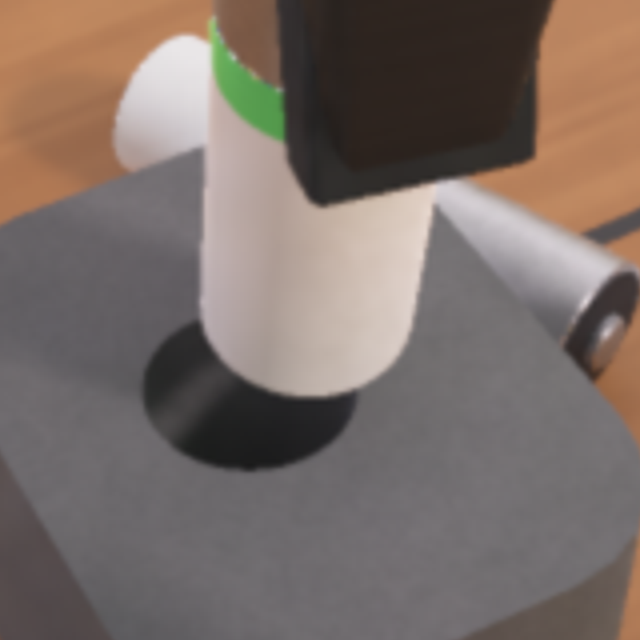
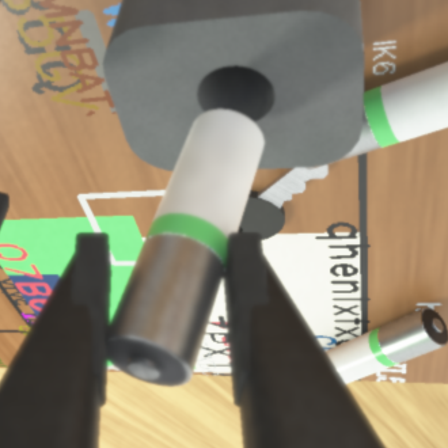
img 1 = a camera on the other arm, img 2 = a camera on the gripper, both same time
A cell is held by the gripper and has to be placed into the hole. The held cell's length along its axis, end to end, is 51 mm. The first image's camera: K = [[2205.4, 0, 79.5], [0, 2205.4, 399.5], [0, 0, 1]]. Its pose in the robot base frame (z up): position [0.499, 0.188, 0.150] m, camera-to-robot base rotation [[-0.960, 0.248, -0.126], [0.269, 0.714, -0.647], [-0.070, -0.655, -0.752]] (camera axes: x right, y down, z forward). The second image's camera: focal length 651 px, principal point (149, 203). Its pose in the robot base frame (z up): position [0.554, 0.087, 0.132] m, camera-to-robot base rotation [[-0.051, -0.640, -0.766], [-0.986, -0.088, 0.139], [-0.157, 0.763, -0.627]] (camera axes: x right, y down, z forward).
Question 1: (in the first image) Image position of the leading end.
(305, 310)
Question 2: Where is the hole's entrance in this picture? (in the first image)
(249, 387)
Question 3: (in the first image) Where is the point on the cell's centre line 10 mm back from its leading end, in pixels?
(315, 222)
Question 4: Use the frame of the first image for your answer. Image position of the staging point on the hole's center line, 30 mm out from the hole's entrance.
(243, 59)
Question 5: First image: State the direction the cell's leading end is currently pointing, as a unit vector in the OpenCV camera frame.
[0.03, 0.53, 0.85]
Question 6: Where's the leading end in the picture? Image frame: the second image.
(227, 136)
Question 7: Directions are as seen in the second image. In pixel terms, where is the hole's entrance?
(235, 96)
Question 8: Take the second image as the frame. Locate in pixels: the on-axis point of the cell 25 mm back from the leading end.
(191, 235)
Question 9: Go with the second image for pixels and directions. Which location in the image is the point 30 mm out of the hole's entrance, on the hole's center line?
(222, 214)
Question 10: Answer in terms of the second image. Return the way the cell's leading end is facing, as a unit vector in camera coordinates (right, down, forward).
[0.32, -0.74, 0.60]
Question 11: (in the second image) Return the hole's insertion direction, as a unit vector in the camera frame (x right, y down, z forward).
[0.16, -0.76, 0.63]
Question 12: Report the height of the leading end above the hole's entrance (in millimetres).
7.4 mm
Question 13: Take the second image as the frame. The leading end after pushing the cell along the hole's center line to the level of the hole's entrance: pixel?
(230, 111)
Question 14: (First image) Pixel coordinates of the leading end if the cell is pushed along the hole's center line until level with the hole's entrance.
(305, 381)
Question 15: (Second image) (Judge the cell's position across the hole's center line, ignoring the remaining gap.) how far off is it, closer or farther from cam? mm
farther, 3.9 mm
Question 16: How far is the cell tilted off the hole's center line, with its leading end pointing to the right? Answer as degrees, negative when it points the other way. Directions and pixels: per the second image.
10
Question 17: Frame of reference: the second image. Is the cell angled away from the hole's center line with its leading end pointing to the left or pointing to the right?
right
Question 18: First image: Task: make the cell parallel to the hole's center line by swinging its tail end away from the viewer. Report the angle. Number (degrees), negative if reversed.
9
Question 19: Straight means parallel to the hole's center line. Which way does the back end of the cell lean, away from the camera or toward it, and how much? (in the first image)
Toward the camera, 9 degrees.
